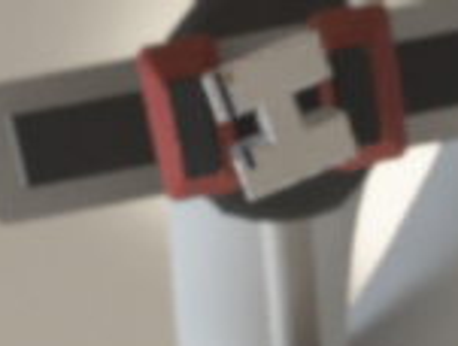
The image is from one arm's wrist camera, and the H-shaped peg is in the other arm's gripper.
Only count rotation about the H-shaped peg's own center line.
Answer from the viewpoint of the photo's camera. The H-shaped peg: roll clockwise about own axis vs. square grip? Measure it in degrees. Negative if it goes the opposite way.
-11
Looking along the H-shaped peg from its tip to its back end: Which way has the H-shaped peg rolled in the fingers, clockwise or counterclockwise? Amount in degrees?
counterclockwise, 11°
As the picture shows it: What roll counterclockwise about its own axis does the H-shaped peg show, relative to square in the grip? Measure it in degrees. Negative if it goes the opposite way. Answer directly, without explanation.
+11
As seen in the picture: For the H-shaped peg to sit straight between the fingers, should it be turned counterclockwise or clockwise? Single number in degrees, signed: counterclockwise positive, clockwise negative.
-11
